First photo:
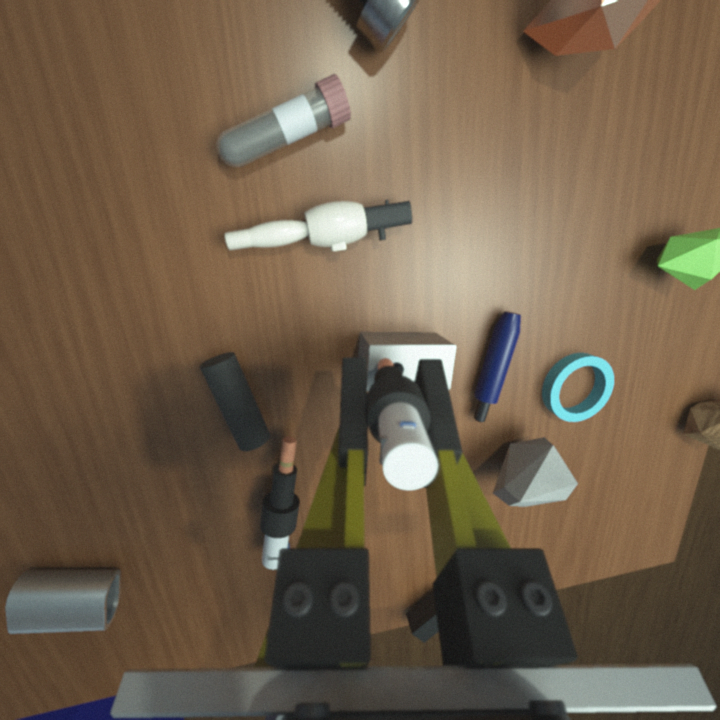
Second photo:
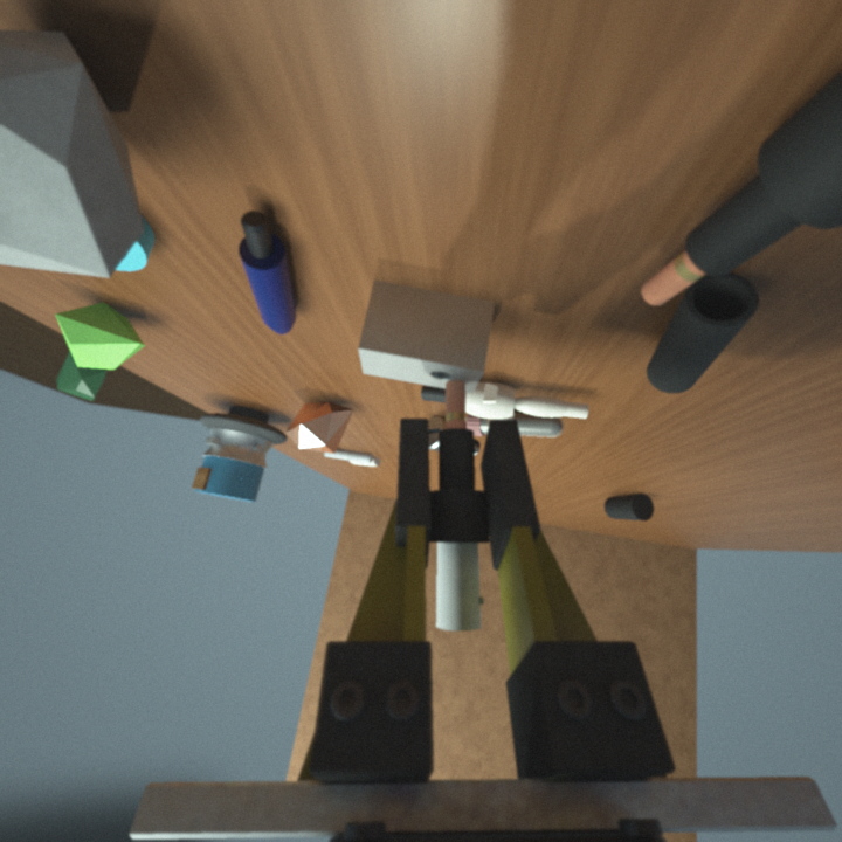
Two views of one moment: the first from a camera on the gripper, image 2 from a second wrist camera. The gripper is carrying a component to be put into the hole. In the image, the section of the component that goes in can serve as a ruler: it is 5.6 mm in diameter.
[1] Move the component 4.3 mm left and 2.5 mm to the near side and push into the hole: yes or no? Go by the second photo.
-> No. Swing the component's back end 9° left, pivoting on its tip. Then make that move, and guide it straight in.
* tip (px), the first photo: (385, 365)
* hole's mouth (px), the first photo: (396, 370)
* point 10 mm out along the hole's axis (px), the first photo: (403, 379)
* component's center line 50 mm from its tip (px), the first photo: (402, 435)
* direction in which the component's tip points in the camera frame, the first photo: [-0.02, -0.32, 0.95]
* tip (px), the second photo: (455, 383)
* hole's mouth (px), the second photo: (441, 375)
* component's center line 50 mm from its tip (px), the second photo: (458, 571)
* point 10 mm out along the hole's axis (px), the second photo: (435, 409)
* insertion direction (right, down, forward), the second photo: [0.17, -0.95, 0.26]
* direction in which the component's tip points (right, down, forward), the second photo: [0.01, -0.96, 0.26]
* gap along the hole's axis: 0.6 mm
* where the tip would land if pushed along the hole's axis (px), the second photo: (455, 381)
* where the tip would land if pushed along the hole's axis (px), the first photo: (385, 364)
